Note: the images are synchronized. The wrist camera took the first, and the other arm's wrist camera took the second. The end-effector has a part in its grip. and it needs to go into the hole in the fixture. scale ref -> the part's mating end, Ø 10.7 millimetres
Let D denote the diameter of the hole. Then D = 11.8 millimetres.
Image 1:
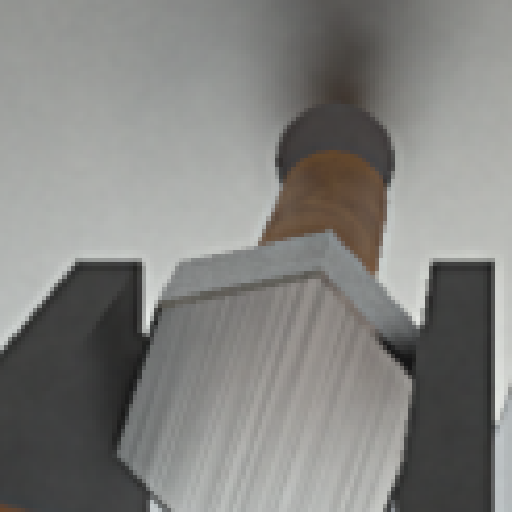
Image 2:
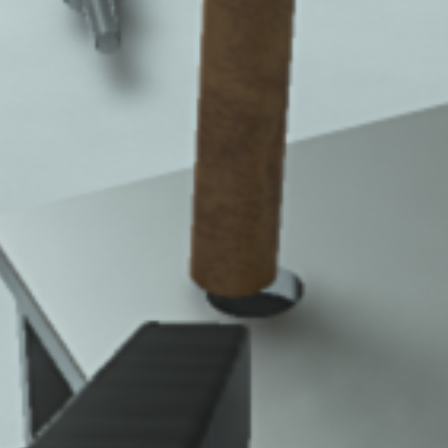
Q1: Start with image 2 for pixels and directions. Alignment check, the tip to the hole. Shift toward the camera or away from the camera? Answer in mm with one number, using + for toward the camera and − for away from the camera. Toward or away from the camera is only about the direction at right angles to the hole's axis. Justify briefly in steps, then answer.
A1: Image 2: tip at [233, 271], hole at [255, 290]
Image 1: tip at [333, 204], hole at [335, 161]
Let g be the gap along the axis, d the offset away from image 2's camera, and s the offset to the right in image 2
s ≈ -2.6 mm
In image 2 it looks 2.4 mm out along the axis: 0.84 g + 0.55 d = 2.4
In image 1 it looks 4.2 mm out along the axis: 0.23 g + 0.77 d - 0.59 s = 4.2
Solving: g = 0.7 mm, d = 3.2 mm
Final answer: +3.2

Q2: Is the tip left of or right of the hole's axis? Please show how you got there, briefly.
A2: Tip at [233, 271], hole at [255, 290]
Gap along the axis ≈ 0.7 mm
Pushed straight in, it lands at [233, 276]
Its miss has a component of 21.3 px left
Scale that way ≈ 8.31 px/mm
Offset = 21.3 / 8.31 = 2.6 mm
Final answer: left

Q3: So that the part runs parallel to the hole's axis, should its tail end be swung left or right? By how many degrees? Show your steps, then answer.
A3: Tip at [233, 271]
30 mm back along its center line: [246, 53]
If it were straight, that would be at [228, 52]
The difference has a component of 17.2 px right
At about 8.62 px/mm, that's 17.2 / 8.62 = 2.0 mm
Its tail end leans asin(2.0 / 30) = 4° that way, so its tip points left
Final answer: 4 degrees left
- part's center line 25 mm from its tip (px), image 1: [317, 260]
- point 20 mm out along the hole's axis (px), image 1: [332, 212]
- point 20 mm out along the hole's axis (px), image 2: [252, 146]
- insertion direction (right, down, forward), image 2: [-0.04, 0.93, 0.37]
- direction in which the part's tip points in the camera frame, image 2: [-0.10, 0.92, 0.37]
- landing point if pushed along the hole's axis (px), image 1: [333, 202]

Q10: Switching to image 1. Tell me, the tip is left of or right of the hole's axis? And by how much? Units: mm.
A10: 0.2 mm left
